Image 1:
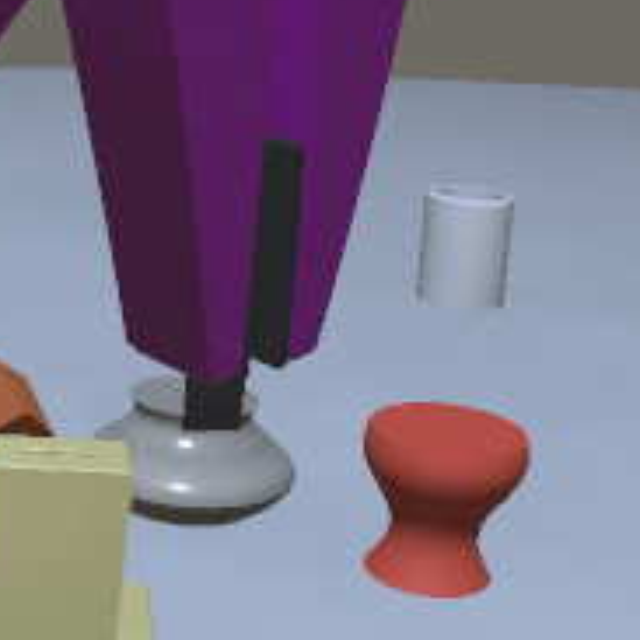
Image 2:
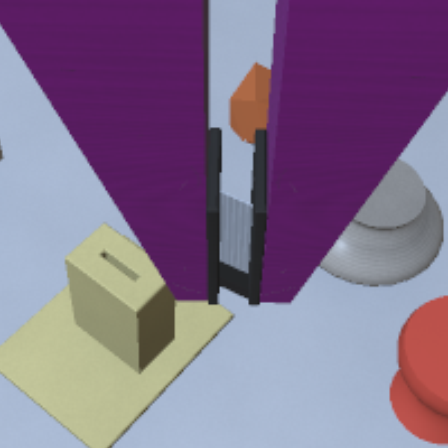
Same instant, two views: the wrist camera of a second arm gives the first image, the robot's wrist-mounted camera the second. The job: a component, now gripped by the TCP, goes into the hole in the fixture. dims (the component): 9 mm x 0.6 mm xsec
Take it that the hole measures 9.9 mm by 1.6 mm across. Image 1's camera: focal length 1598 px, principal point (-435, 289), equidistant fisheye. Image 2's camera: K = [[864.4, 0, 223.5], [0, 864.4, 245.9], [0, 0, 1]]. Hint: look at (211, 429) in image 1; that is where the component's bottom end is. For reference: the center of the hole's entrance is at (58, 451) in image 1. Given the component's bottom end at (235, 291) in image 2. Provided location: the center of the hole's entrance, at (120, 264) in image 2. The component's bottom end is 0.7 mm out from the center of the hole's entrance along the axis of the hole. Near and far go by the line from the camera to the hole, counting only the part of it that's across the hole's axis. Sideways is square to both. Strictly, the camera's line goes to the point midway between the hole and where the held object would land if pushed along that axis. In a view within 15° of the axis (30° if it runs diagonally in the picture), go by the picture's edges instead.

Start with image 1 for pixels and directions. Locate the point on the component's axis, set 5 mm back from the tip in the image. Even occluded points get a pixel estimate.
(214, 397)
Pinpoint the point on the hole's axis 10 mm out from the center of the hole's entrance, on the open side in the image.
(63, 383)
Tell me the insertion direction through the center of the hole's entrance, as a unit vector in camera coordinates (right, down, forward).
[0.03, 0.97, 0.25]
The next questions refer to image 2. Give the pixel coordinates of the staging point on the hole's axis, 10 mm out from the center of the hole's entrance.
(118, 237)
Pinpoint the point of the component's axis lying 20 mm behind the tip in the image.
(237, 239)
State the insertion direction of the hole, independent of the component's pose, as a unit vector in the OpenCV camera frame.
[-0.06, 0.57, 0.82]
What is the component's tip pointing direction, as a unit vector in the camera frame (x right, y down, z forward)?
[-0.01, 0.53, 0.85]
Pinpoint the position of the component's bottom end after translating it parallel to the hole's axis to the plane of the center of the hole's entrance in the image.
(234, 293)
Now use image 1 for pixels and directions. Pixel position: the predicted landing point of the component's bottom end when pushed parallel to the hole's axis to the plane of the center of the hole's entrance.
(210, 434)
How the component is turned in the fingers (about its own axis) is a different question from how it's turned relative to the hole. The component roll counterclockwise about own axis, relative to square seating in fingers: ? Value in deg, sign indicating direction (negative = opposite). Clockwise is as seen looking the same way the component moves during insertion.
-27
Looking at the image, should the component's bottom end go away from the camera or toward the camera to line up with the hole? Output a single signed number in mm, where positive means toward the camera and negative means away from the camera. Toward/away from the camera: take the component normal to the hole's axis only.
13
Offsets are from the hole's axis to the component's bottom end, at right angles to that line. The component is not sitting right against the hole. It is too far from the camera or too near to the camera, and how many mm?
Too far from the camera, by 13 mm.
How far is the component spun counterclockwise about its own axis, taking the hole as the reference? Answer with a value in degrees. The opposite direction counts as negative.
11
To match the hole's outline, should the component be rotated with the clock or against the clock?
with
